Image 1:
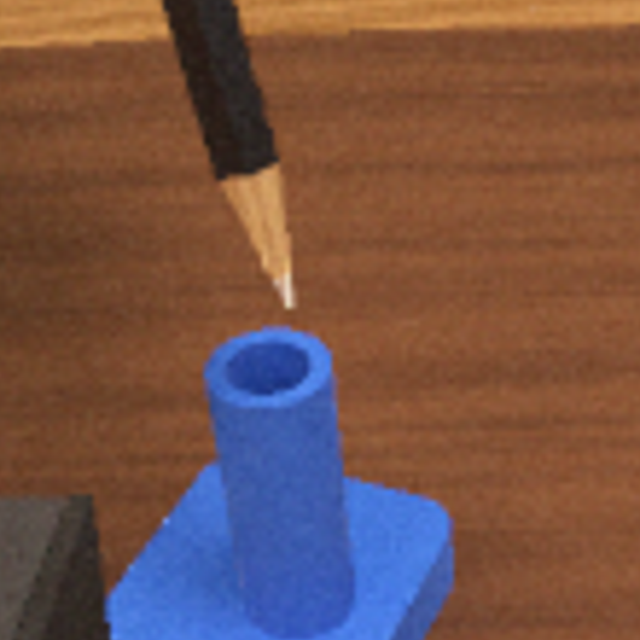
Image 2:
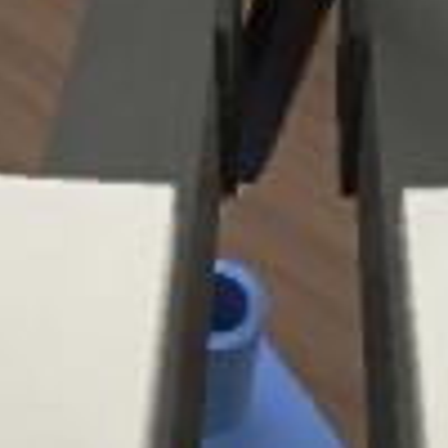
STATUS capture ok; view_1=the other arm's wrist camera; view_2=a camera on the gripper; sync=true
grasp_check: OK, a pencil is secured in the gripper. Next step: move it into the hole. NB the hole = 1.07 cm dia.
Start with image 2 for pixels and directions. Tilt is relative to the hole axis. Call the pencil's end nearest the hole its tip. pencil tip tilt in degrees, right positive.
-5
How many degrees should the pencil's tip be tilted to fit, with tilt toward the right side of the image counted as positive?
5°
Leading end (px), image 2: (221, 210)
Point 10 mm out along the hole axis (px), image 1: (259, 301)
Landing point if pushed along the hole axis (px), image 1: (301, 402)
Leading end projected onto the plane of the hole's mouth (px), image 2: (217, 256)
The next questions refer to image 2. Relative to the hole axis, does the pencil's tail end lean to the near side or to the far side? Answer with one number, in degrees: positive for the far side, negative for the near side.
-10
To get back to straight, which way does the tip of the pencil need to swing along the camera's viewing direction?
Toward the camera
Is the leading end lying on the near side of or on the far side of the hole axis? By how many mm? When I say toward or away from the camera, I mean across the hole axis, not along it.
8.4 mm to the far side
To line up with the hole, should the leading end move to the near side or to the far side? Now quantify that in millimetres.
8.4 mm to the near side
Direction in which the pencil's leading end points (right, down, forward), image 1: [0.20, 0.81, 0.55]
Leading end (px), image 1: (290, 307)
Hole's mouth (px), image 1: (267, 367)
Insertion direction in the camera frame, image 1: [0.03, 0.77, 0.63]
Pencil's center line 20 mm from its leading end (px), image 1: (243, 152)
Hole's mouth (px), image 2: (214, 303)
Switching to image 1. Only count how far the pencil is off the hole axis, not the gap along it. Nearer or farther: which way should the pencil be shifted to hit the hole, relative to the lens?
Farther
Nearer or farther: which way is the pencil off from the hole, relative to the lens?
Nearer
